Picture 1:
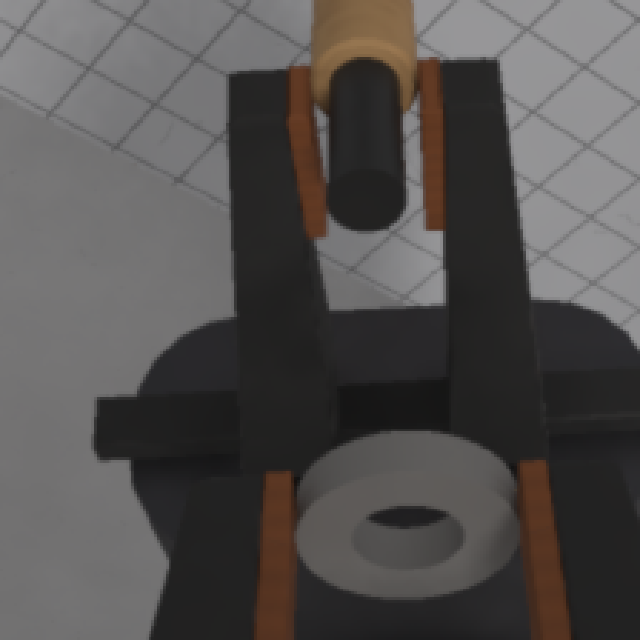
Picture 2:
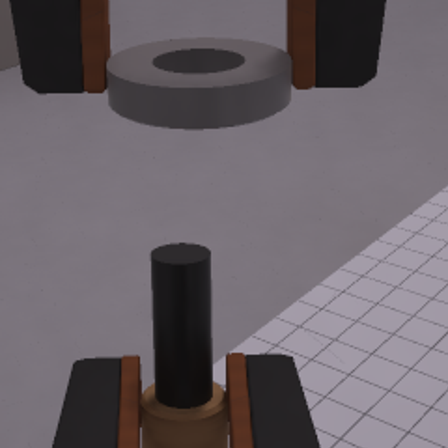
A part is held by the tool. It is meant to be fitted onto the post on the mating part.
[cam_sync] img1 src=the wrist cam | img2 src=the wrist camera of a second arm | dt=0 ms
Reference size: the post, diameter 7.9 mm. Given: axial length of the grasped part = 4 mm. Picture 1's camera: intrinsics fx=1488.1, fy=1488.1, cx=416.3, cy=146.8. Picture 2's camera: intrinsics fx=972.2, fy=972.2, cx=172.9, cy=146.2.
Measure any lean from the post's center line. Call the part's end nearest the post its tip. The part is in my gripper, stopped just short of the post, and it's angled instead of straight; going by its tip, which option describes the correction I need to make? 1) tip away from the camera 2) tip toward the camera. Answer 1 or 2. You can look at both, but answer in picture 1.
1

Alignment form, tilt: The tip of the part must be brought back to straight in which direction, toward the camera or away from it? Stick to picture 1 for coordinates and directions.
The tip must be brought back 7° away from the camera.

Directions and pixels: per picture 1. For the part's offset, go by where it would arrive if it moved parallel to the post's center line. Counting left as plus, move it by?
2.9 mm

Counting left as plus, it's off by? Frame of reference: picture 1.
-2.9 mm

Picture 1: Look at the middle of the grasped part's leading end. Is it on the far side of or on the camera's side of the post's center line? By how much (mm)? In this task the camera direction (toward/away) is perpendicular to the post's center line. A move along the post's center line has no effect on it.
far side, 15.7 mm

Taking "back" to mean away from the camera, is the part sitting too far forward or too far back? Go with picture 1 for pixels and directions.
too far back
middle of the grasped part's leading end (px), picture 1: [406, 496]
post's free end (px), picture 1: [366, 201]
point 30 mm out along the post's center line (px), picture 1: [370, 427]
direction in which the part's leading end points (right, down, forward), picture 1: [-0.04, -0.67, 0.74]
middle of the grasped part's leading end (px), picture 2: [199, 99]
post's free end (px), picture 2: [180, 253]
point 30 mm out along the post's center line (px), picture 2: [175, 22]
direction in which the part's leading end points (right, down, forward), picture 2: [0.03, 0.94, 0.35]
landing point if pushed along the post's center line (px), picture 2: [203, 300]
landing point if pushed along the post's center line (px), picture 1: [399, 321]

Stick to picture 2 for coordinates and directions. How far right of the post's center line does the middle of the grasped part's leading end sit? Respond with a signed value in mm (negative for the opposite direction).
2.6

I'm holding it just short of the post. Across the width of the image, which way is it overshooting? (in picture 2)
To the right.
